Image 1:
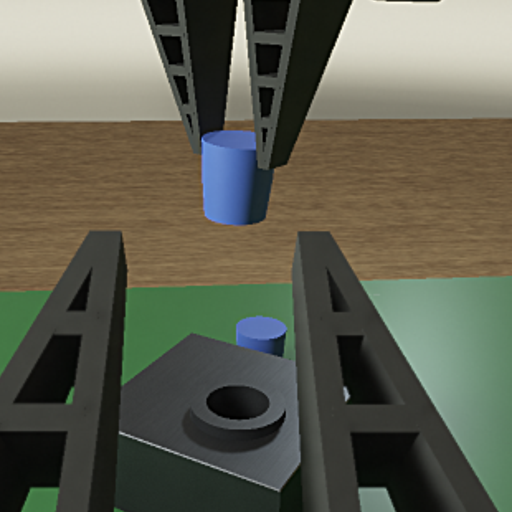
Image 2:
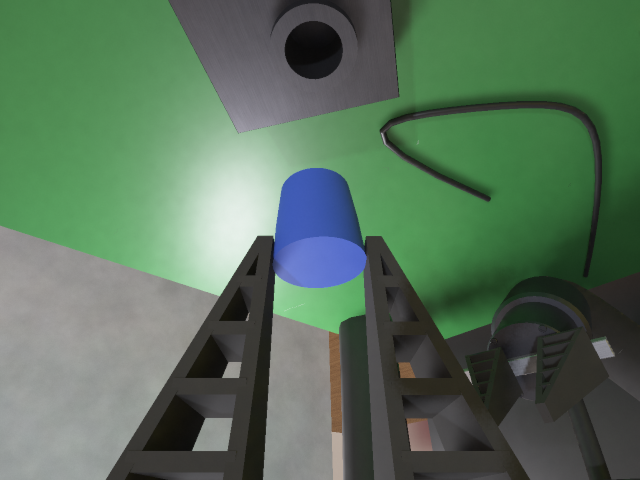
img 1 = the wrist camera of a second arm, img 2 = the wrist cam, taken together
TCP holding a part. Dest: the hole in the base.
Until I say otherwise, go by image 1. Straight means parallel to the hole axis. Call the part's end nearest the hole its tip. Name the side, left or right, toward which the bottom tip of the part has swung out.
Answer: left
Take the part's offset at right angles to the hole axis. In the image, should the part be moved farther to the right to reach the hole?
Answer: Yes
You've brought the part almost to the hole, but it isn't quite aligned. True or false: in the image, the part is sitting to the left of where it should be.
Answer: True
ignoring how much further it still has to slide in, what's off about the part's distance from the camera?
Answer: it's too close
